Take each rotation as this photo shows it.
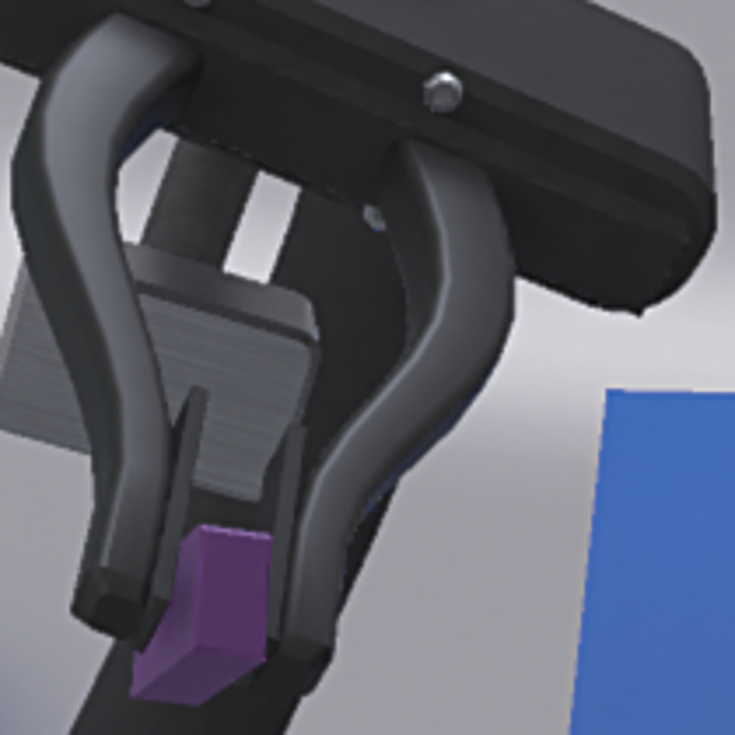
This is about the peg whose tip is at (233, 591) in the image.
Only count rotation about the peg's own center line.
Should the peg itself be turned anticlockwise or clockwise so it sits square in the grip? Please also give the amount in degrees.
Clockwise, 12°
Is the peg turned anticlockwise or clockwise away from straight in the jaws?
Anticlockwise
